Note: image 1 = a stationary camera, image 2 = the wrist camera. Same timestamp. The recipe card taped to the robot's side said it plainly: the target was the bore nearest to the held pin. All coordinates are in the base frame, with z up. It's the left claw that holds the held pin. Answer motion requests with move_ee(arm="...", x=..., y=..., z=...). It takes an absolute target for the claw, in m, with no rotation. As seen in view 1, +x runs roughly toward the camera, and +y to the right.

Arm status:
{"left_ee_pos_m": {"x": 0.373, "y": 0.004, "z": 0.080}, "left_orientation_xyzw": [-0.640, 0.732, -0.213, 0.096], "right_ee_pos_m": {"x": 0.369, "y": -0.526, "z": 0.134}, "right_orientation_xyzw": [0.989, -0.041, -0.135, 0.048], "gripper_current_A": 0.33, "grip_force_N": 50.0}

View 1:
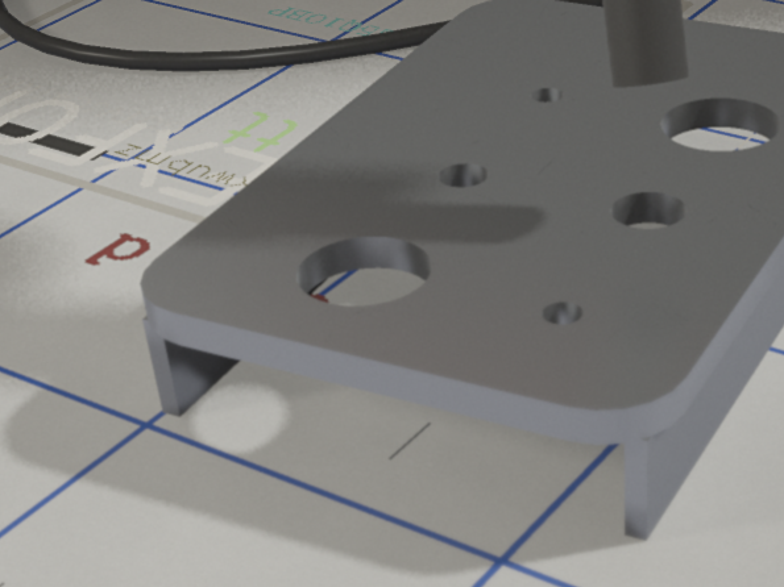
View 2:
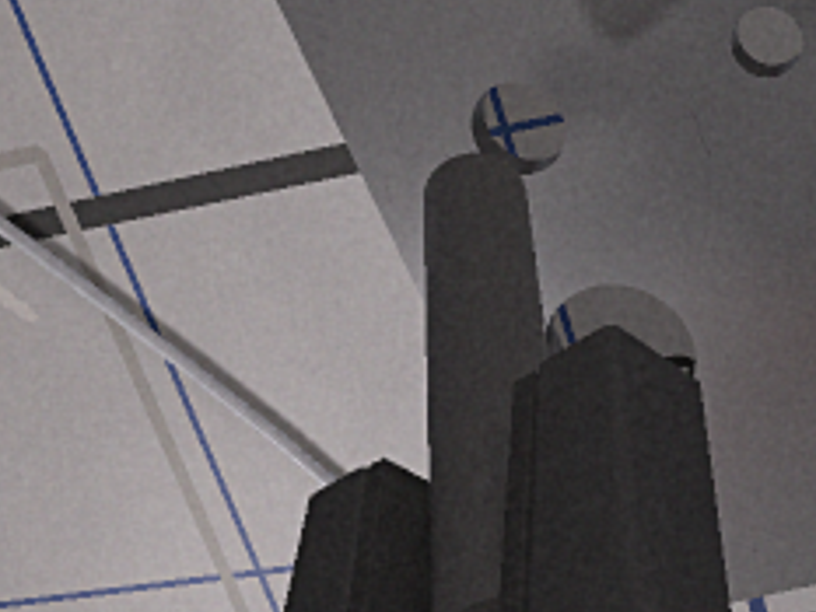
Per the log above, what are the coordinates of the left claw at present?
{"x": 0.373, "y": 0.004, "z": 0.080}
